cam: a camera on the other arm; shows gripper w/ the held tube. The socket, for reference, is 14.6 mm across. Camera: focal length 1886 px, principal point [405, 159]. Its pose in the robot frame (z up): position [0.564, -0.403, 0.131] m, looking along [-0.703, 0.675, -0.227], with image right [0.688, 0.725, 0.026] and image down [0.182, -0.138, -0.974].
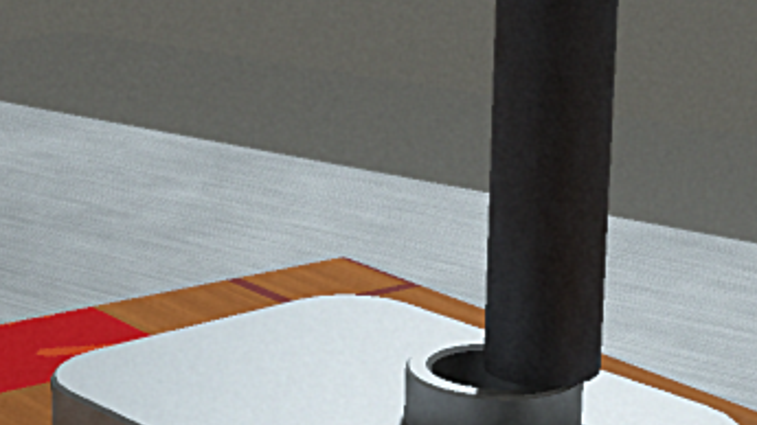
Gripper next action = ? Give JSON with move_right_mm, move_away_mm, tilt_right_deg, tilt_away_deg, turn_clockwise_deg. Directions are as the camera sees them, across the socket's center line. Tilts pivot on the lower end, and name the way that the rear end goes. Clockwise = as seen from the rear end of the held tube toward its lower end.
{"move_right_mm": -5.4, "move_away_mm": 0.1, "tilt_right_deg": 0, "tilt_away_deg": 1, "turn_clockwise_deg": 0}
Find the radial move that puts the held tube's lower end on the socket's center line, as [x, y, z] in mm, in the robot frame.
[-4.0, -3.6, 0.0]
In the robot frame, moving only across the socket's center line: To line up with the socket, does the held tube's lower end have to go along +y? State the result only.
no
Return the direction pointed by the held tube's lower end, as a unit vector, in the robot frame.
[0.00, 0.01, -1.00]
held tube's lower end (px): [541, 366]
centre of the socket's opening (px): [494, 365]
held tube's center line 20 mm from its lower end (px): [548, 196]
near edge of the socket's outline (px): [492, 387]
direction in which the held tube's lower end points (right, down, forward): [-0.02, 0.97, 0.24]
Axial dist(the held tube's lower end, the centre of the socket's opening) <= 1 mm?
yes
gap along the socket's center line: 0.2 mm
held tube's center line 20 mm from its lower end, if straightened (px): [549, 196]
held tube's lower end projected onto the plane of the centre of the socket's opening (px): [541, 368]
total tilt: 1°
